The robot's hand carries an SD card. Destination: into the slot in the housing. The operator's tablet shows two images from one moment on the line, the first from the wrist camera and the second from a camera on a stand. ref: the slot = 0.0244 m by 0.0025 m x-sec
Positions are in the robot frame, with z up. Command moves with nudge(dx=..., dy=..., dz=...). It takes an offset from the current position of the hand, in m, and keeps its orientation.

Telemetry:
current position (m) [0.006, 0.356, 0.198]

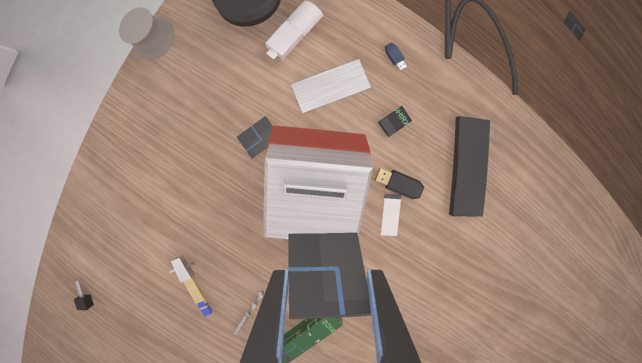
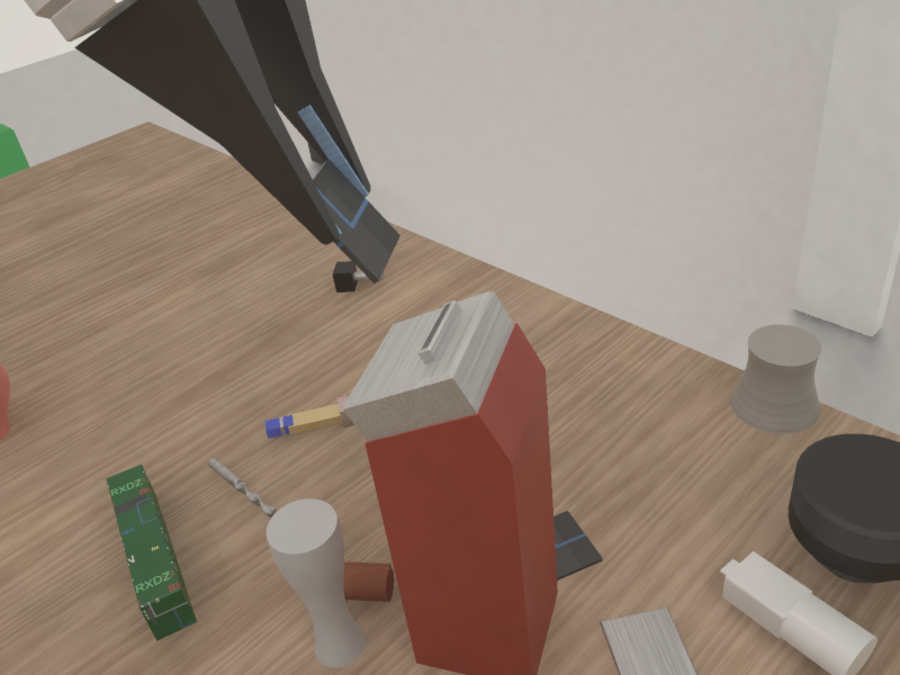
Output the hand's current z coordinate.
0.198 m

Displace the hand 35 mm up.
nudge(dx=0.000, dy=0.000, dz=0.035)
